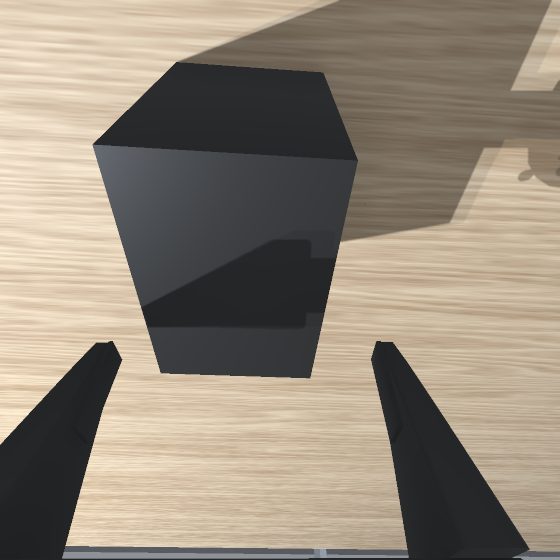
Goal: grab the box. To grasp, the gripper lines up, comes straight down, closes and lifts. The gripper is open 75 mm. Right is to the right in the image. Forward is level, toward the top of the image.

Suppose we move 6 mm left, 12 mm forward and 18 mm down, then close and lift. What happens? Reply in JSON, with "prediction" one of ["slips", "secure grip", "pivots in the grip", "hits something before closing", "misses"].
{"prediction": "secure grip"}

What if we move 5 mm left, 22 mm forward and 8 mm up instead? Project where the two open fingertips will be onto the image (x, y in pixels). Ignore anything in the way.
(55, 322) and (376, 321)

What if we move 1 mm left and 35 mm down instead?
(148, 272) and (352, 272)
